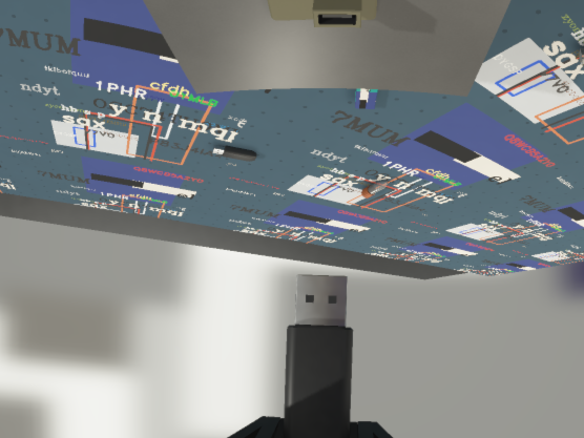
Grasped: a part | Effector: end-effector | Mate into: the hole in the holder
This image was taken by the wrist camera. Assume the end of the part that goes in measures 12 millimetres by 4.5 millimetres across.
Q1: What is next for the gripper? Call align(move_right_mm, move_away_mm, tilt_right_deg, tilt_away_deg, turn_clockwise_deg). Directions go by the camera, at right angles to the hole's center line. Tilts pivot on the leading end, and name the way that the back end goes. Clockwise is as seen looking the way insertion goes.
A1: align(0.0, 0.0, 0, 0, 0)
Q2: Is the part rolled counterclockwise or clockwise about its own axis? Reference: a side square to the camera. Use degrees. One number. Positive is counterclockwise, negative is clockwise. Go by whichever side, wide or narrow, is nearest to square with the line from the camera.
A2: +4
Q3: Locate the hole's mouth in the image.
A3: [337, 19]
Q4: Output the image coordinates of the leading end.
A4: [322, 276]
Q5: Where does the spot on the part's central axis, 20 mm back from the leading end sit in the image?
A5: [319, 360]
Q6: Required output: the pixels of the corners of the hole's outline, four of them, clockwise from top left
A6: [317, 14], [356, 14], [356, 25], [318, 24]
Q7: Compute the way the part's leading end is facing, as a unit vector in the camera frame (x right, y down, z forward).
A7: [0.03, -0.98, 0.19]
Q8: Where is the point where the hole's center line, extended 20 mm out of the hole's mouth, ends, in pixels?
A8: [334, 63]
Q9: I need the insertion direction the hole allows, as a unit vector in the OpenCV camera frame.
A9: [0.03, -0.98, 0.19]
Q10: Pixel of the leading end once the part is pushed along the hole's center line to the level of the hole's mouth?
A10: [337, 19]
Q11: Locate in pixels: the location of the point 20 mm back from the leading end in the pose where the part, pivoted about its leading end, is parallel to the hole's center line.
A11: [319, 360]
